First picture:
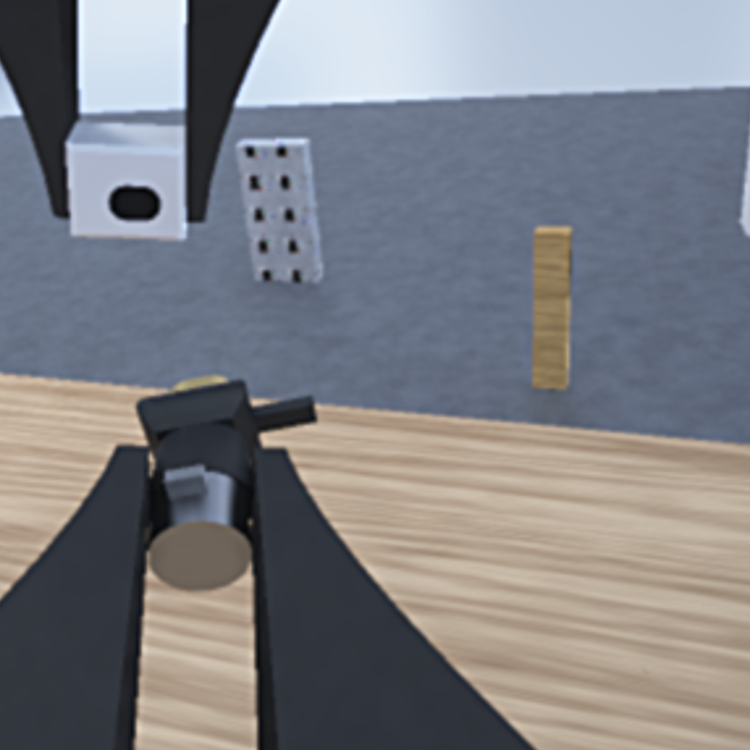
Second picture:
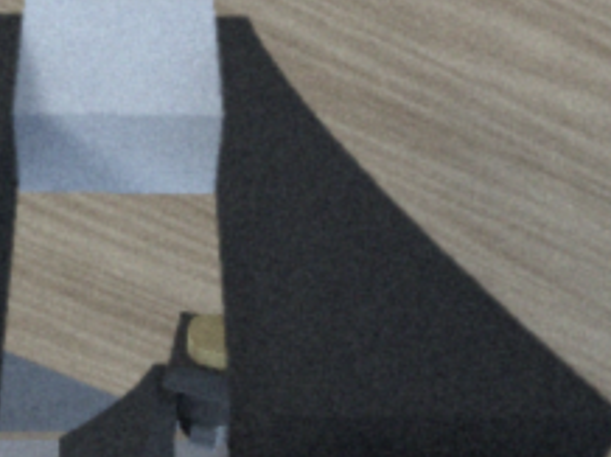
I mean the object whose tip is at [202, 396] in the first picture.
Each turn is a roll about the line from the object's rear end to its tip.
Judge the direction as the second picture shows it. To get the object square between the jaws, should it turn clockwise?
no
